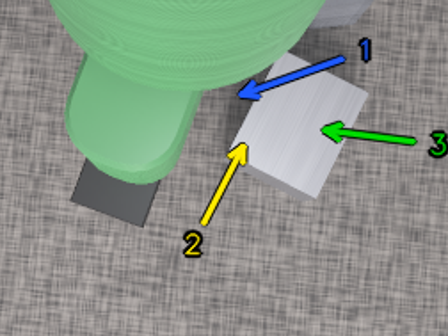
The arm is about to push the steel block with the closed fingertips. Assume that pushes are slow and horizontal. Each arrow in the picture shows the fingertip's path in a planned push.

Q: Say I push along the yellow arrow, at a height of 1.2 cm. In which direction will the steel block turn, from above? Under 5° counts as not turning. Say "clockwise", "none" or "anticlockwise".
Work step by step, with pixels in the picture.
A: The push goes from [204, 222] to [243, 146].
In the picture, it goes mostly up.
The center of mass is at [292, 128].
The push's line passes left of the center of mass.
Pushing up, left of the center of mass, turns it clockwise.
Answer: clockwise
